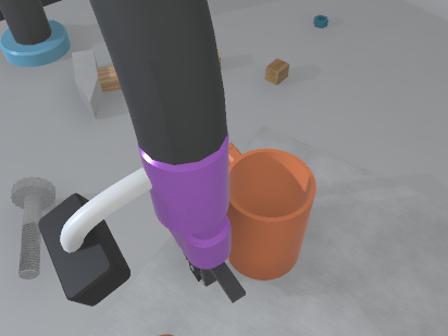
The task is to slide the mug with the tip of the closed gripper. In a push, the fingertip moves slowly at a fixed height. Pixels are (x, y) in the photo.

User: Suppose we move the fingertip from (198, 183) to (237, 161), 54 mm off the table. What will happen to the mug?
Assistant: It slides, and turns clockwise by about 30° (seen from above).
